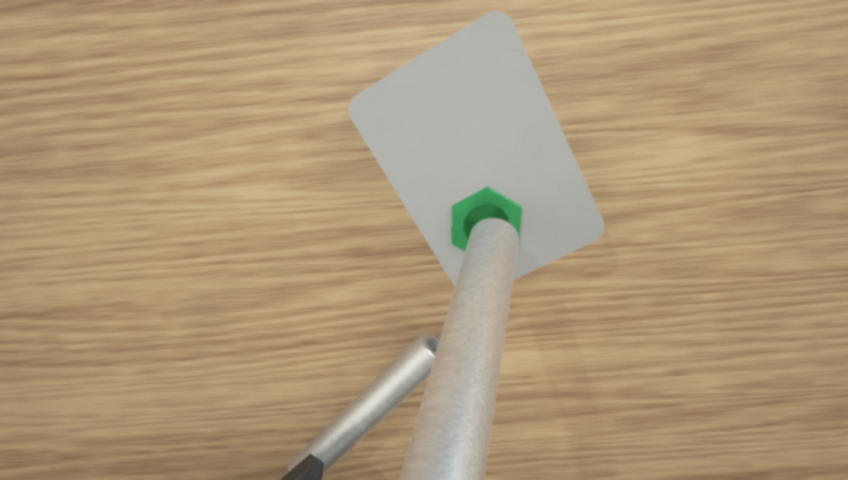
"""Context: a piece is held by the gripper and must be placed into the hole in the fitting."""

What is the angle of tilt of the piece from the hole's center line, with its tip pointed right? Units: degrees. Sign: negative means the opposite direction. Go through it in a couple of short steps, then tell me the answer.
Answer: Tip at (494, 238)
50 mm back along its center line: (470, 349)
If it were straight, that would be at (519, 314)
The difference has a component of 59.4 px left
At about 3.95 px/mm, that's 59.4 / 3.95 = 15.0 mm
Its rear end leans asin(15.0 / 50) = 17° that way, so its tip points right
So: 17
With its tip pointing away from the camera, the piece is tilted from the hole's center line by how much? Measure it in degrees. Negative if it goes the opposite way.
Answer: -10
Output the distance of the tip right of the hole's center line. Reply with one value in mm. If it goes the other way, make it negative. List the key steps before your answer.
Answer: Tip at (494, 238), hole at (486, 226)
Gap along the axis ≈ 12.0 mm
Pushed straight in, it lands at (490, 226)
Its miss has a component of 3.7 px right
Scale that way ≈ 2.72 px/mm
Offset = 3.7 / 2.72 = 1.4 mm
So: 1.4
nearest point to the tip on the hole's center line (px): (490, 238)
